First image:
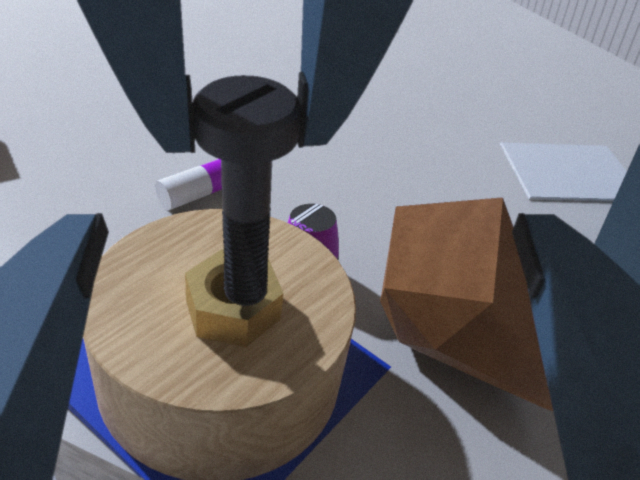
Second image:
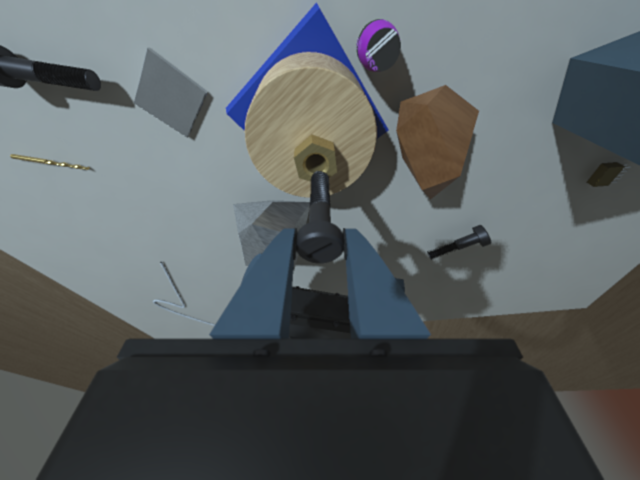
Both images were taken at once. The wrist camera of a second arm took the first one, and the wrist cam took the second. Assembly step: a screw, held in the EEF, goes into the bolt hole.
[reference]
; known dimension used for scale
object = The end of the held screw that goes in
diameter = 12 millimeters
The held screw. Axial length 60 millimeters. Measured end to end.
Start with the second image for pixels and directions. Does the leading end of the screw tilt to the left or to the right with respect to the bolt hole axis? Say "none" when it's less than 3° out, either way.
none

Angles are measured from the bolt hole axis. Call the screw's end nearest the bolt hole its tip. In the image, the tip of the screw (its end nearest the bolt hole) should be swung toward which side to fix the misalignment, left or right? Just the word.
left

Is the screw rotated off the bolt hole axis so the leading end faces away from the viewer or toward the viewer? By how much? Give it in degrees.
0°

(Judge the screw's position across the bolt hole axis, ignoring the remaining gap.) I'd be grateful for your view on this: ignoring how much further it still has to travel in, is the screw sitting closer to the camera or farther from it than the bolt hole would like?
farther

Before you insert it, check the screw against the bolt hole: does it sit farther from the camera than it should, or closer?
Farther

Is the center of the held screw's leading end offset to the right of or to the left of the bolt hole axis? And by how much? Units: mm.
right, 2.1 mm

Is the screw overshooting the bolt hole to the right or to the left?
right
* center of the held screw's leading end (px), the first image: (245, 291)
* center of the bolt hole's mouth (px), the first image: (234, 282)
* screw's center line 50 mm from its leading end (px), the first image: (247, 137)
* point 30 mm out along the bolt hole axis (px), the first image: (237, 201)
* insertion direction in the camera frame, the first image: [-0.11, 0.74, 0.67]
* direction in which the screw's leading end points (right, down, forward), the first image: [-0.08, 0.73, 0.68]
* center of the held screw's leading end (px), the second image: (320, 178)
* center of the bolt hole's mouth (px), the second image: (316, 165)
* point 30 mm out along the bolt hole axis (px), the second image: (317, 194)
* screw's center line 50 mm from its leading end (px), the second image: (320, 235)
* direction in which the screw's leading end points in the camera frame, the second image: [0.00, -0.75, 0.66]
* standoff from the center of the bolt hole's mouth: 3.9 mm
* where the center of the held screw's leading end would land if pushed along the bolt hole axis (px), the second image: (319, 175)
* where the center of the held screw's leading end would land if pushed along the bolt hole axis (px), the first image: (245, 300)

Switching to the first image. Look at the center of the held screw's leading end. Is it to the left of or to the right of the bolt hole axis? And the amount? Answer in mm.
right, 3.4 mm
